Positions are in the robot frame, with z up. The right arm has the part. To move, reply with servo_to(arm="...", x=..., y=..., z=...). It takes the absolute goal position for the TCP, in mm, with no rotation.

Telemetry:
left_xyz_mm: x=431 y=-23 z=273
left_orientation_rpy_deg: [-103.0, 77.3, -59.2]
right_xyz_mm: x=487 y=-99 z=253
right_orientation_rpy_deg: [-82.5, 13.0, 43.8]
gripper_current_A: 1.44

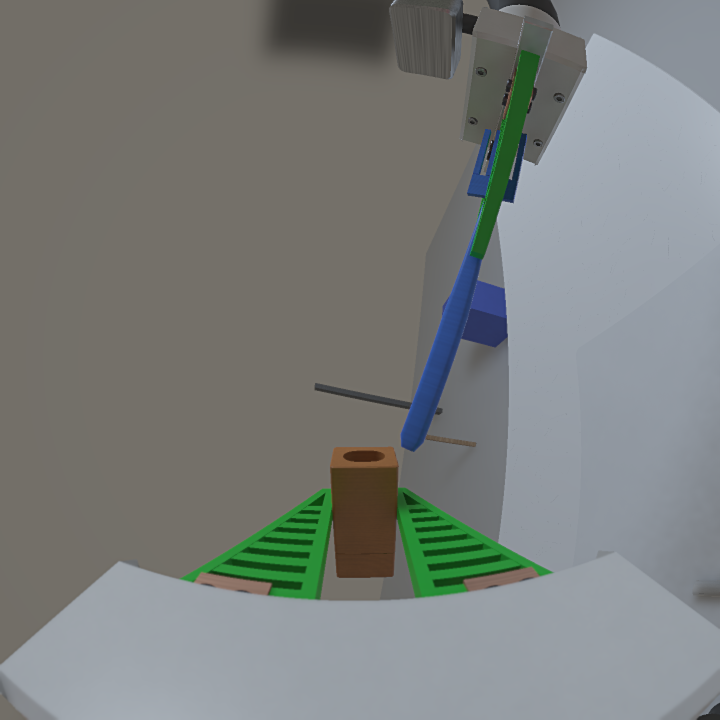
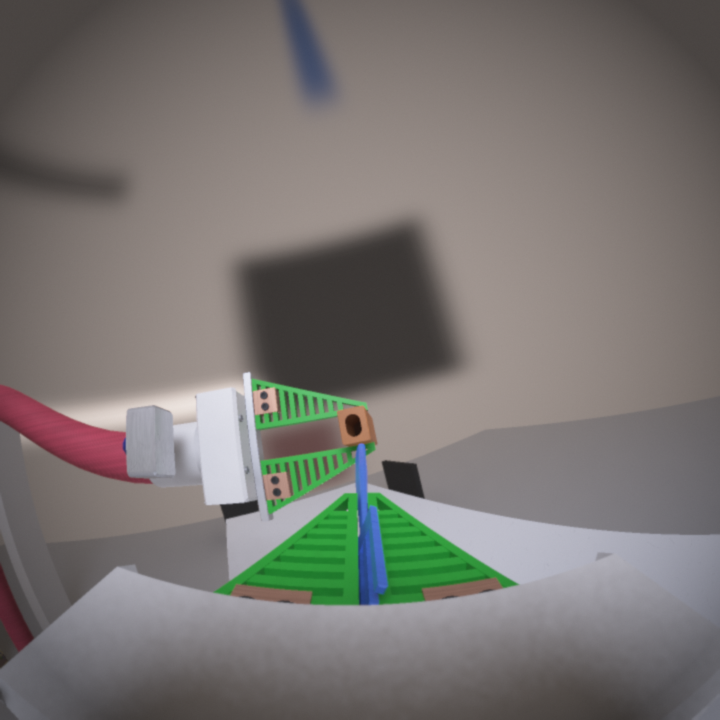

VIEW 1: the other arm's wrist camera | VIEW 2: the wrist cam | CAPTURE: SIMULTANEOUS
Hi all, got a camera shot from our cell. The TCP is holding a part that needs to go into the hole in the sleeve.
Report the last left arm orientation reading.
[-103.0, 77.3, -59.2]
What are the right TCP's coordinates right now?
x=487 y=-99 z=253
